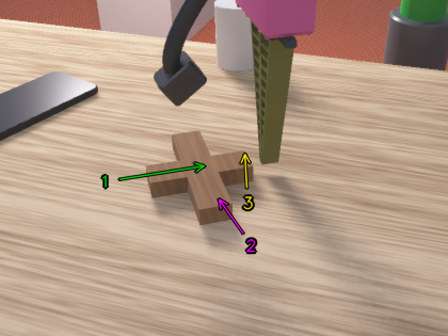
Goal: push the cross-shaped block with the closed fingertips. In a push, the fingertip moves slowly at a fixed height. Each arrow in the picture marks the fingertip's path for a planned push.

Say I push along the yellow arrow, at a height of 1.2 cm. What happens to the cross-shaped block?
It slides, and turns counterclockwise by about 30° (seen from above).
